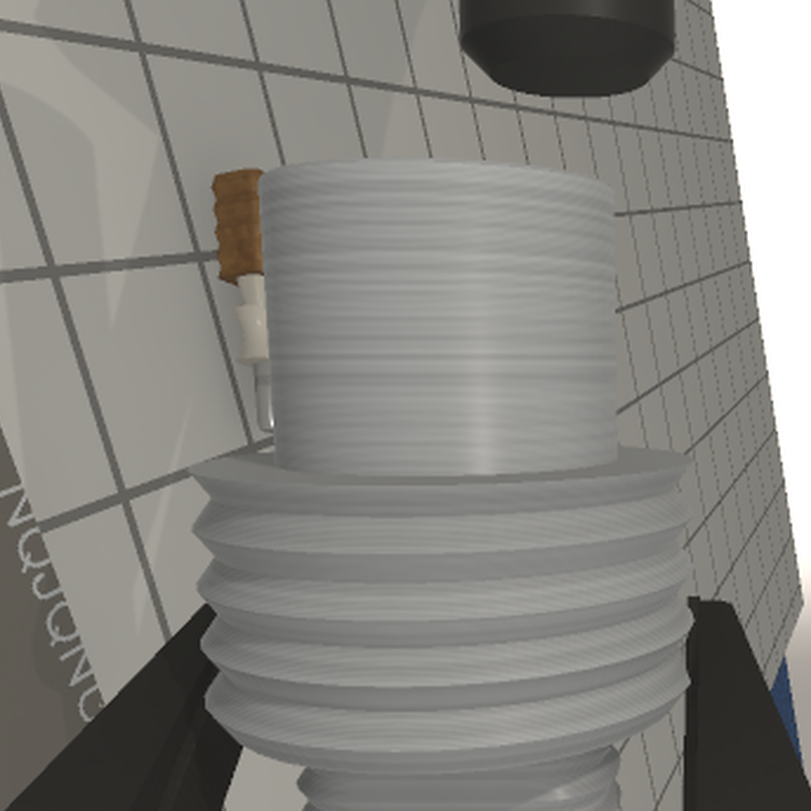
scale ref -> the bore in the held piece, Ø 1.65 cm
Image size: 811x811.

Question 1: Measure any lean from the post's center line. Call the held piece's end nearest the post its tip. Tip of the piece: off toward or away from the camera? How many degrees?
Toward, 2°
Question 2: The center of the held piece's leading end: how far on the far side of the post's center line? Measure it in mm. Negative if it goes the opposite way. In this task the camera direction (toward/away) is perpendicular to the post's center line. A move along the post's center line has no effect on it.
2.3
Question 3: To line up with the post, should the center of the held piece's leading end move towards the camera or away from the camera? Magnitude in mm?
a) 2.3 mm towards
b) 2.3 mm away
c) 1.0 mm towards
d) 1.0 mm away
a
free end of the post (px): (569, 78)
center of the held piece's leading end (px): (442, 186)
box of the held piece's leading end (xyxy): [258, 156, 613, 208]
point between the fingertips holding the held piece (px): (477, 623)
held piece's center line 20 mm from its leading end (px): (451, 454)
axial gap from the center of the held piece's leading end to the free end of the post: 7.5 mm
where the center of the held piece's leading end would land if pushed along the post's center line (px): (438, 81)
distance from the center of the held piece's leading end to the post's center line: 9.8 mm
